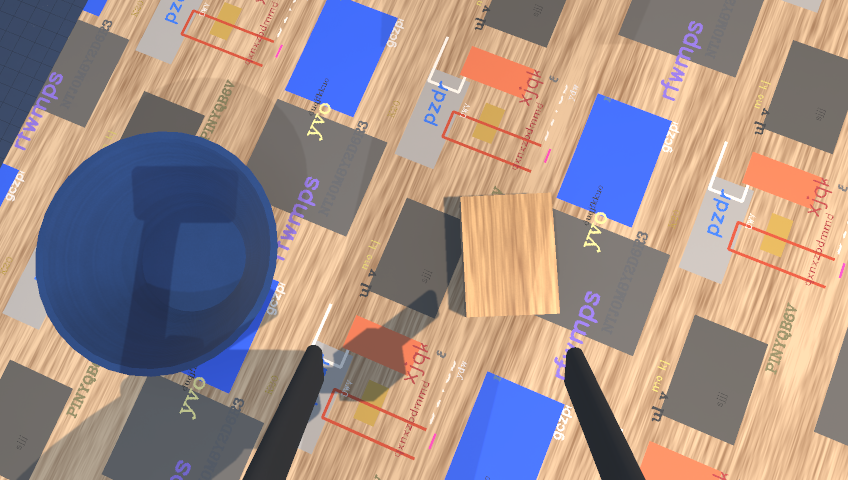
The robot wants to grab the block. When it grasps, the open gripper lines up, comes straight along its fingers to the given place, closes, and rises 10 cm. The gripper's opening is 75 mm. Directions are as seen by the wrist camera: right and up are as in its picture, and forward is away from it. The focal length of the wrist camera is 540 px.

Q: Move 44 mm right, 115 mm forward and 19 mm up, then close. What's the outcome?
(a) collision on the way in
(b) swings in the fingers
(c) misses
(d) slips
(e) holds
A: e

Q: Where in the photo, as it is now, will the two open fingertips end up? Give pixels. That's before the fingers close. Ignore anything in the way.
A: (448, 278) and (591, 279)

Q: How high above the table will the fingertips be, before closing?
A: 9 mm

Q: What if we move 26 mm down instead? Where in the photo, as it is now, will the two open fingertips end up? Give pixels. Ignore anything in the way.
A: (323, 447) and (564, 451)

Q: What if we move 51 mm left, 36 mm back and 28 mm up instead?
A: (94, 284) and (394, 286)

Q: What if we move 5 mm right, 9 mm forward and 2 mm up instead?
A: (344, 352) and (572, 354)

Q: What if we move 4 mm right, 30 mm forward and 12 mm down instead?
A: (348, 378) and (552, 381)

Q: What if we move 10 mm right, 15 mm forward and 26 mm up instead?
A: (361, 278) and (582, 279)

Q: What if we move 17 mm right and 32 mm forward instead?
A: (385, 343) and (587, 345)

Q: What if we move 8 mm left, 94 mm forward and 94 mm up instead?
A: (343, 127) and (497, 127)

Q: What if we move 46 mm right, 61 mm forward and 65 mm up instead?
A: (458, 178) and (635, 178)
